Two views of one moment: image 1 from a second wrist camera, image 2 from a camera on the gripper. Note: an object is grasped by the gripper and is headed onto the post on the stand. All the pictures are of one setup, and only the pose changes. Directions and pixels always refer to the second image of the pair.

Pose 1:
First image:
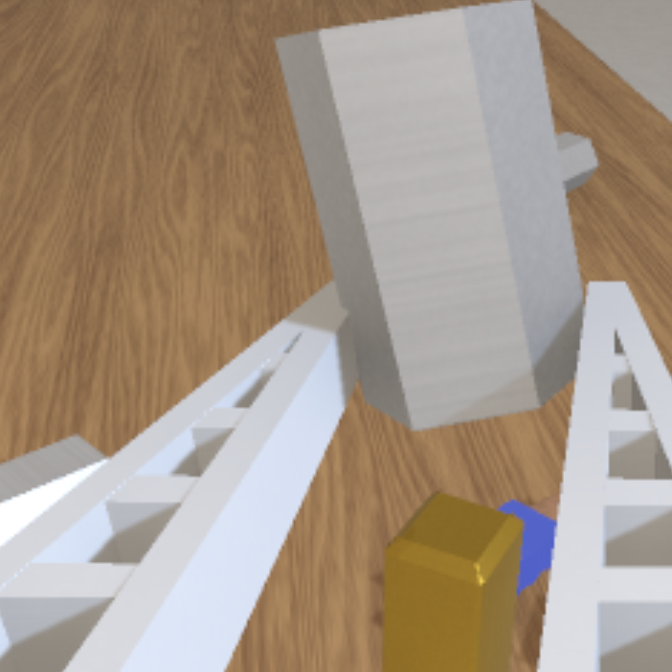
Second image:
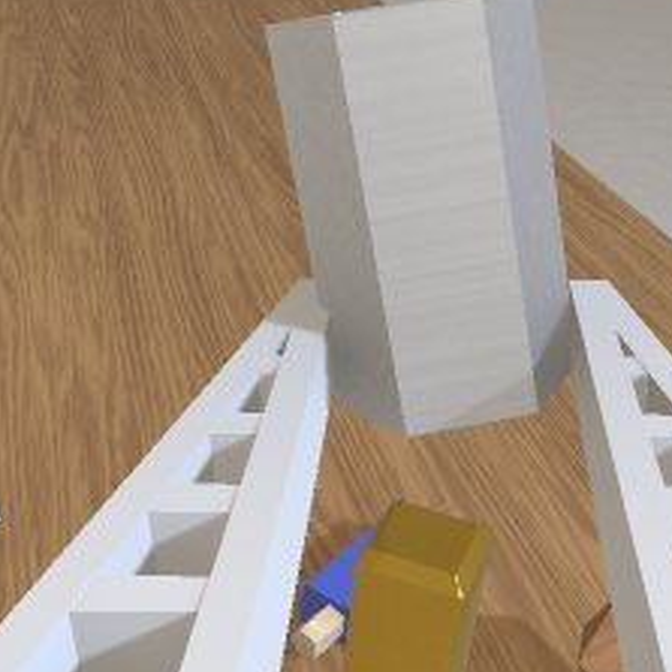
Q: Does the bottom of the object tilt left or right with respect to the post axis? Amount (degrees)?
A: right, 17°
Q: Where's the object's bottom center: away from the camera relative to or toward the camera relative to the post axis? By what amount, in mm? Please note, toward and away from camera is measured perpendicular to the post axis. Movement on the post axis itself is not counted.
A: away, 4.1 mm
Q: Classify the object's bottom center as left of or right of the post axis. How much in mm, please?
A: right, 0.9 mm
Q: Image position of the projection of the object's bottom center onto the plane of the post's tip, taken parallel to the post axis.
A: (438, 515)
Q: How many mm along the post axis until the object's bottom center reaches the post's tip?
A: 17.5 mm

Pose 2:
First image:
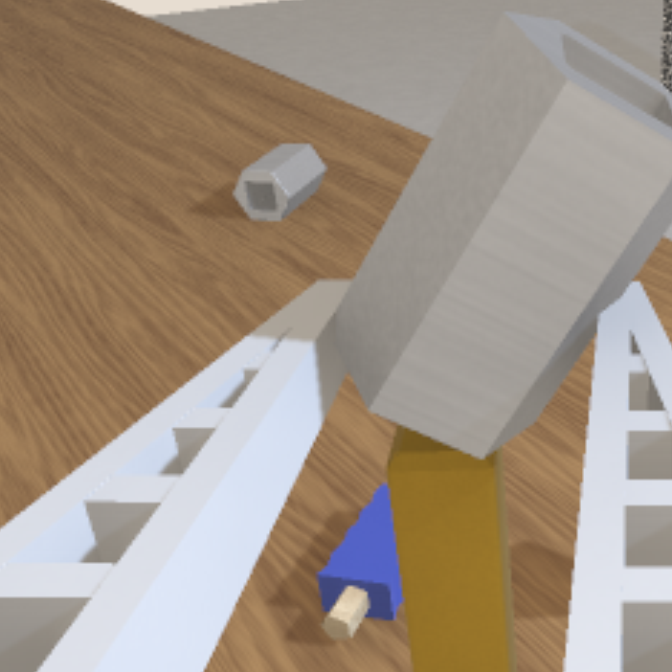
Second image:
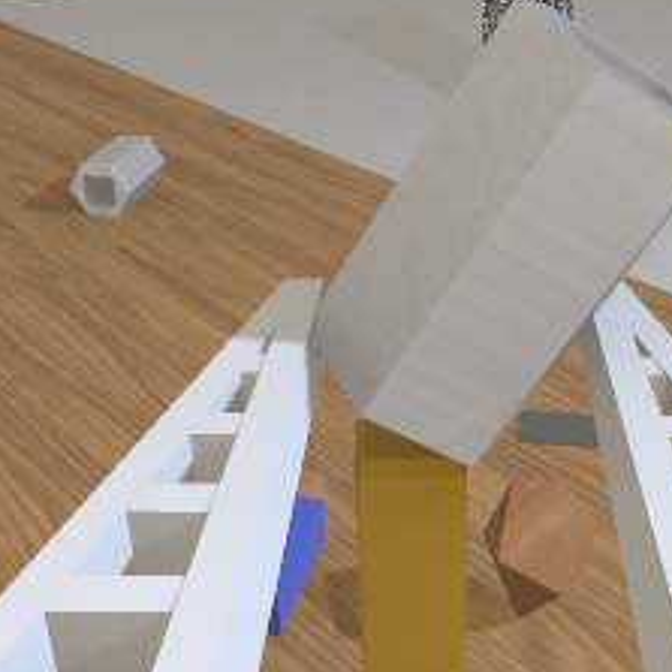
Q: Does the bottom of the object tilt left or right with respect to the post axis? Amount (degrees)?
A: left, 32°
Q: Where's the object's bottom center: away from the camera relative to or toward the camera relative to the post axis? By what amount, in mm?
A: toward, 3.5 mm
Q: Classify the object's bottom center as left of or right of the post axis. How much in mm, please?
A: left, 0.1 mm
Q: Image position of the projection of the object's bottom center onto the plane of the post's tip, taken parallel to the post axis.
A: (409, 452)
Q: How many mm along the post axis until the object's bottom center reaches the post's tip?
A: 9.1 mm

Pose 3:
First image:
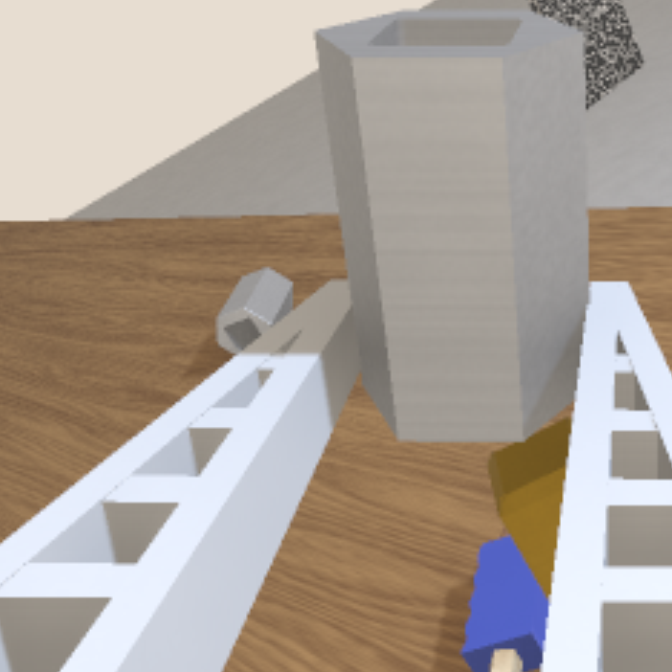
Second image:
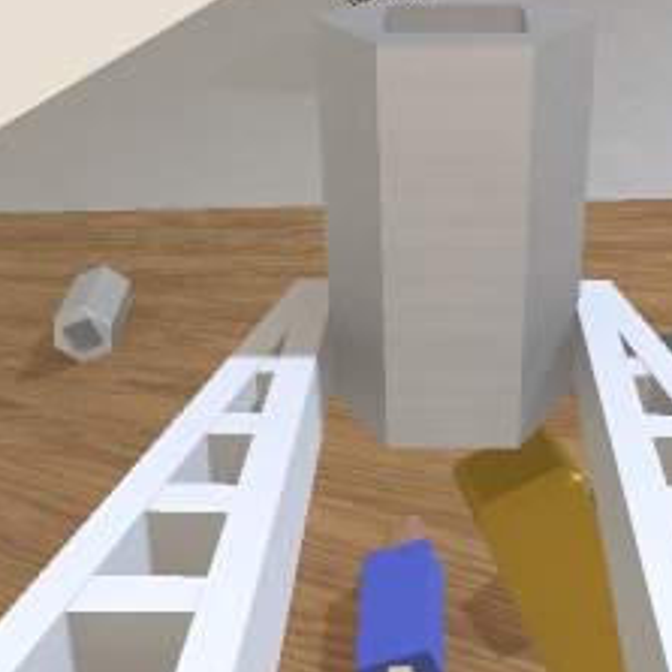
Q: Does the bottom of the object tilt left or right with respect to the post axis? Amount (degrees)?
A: left, 21°
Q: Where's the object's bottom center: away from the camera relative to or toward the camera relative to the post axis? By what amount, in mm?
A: away, 1.9 mm
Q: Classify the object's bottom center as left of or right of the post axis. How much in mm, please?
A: left, 2.5 mm
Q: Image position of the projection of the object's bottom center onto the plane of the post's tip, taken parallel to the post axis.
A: (485, 463)
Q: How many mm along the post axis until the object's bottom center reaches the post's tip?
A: 10.5 mm
